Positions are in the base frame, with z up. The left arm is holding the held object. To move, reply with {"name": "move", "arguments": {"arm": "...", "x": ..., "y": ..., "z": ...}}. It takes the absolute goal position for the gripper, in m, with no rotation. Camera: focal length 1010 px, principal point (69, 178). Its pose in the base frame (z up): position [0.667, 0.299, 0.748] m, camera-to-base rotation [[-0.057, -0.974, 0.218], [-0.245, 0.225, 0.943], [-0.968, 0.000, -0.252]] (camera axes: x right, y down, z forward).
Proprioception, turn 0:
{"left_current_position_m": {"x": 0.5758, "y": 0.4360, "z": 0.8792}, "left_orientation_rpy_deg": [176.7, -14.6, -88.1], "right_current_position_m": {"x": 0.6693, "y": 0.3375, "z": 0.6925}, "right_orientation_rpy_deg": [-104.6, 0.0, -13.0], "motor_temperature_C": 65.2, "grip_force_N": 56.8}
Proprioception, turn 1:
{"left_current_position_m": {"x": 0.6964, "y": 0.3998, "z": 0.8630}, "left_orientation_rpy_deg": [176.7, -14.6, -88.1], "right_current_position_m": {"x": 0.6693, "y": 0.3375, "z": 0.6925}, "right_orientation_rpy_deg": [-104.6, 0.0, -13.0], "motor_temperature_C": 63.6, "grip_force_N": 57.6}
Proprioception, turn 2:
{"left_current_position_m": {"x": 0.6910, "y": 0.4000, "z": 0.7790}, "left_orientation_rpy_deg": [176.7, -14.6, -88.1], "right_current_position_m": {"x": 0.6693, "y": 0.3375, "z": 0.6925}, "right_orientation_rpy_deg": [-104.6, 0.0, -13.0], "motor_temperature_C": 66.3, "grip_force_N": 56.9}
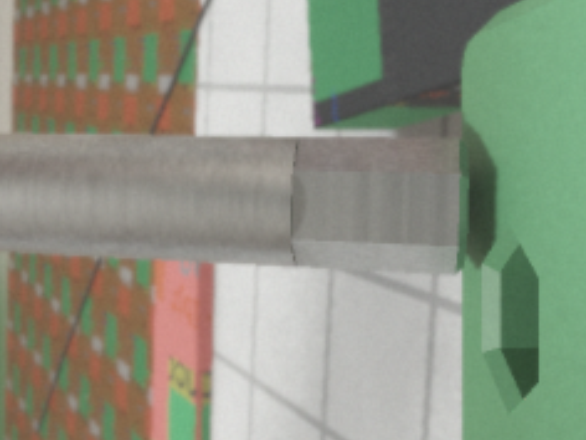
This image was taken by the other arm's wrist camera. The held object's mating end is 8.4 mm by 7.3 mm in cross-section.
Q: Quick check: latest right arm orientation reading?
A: [-104.6, 0.0, -13.0]
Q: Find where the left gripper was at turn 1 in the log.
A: {"x": 0.6964, "y": 0.3998, "z": 0.8630}
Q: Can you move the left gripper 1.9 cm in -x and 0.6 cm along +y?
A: {"name": "move", "arguments": {"arm": "left", "x": 0.6720, "y": 0.4060, "z": 0.7790}}
